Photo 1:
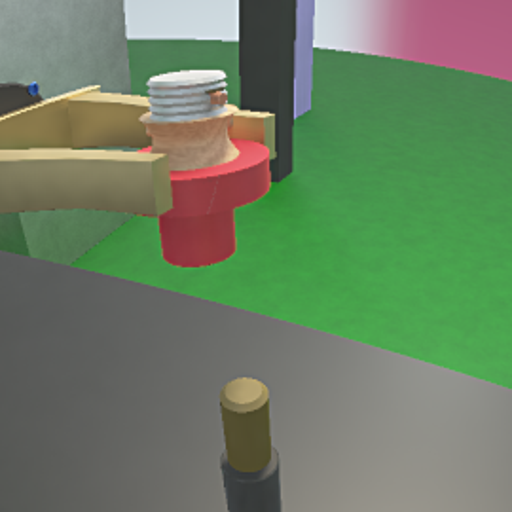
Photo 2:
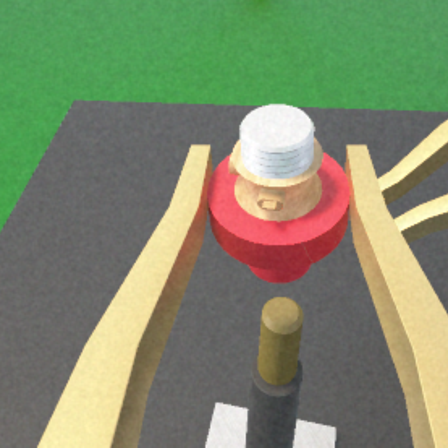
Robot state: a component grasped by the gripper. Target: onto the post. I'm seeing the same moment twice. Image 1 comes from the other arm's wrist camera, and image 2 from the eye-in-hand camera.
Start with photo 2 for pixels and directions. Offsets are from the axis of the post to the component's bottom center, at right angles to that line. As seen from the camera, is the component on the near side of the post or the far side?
near

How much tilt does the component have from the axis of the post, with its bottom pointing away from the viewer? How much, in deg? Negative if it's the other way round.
+4.1

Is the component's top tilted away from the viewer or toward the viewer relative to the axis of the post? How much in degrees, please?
4.1° toward

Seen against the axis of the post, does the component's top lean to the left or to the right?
left
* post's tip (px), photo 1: (243, 390)
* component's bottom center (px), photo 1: (199, 251)
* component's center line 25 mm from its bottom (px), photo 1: (192, 172)
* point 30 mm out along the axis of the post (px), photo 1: (237, 317)
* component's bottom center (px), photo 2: (279, 254)
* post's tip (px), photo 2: (282, 311)
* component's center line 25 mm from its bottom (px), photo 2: (278, 198)
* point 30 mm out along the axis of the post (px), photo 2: (288, 255)
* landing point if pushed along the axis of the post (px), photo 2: (270, 348)
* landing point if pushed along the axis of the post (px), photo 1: (212, 368)
